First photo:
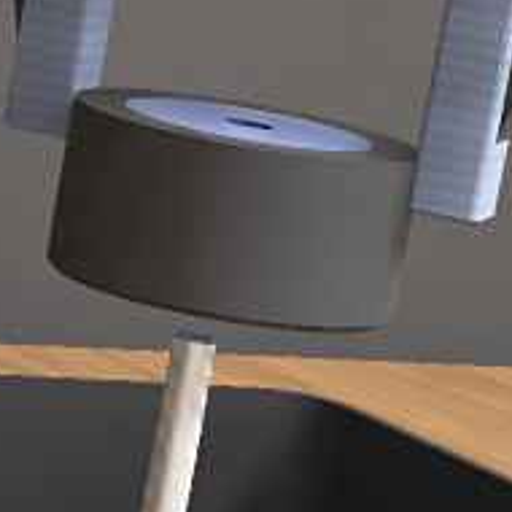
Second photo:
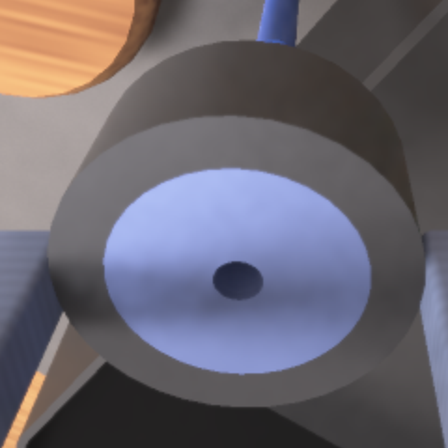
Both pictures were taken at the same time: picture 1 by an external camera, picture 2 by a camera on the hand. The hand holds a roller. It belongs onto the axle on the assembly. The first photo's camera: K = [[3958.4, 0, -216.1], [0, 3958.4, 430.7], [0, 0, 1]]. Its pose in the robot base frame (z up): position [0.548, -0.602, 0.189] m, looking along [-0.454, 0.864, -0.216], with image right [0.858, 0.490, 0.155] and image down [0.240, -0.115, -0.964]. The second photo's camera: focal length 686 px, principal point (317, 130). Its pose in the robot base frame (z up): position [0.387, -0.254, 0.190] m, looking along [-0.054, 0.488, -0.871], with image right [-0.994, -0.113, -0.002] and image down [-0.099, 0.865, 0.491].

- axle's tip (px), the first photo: (195, 336)
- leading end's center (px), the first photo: (217, 291)
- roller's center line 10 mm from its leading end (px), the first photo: (234, 201)
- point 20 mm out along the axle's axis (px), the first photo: (228, 155)
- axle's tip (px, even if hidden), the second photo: (262, 142)
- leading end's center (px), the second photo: (253, 180)
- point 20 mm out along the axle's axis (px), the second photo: (248, 240)
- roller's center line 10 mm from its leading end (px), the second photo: (246, 229)
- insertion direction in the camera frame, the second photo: [0.00, -0.49, 0.87]
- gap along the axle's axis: 5 mm
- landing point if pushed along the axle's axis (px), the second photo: (256, 159)
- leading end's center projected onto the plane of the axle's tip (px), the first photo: (209, 335)
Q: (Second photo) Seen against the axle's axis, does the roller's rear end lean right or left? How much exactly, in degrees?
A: 0 deg
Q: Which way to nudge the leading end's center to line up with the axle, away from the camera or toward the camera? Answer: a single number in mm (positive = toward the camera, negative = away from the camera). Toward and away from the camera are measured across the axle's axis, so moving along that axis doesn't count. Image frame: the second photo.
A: 3
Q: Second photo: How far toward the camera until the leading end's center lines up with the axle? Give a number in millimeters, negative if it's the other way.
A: 3
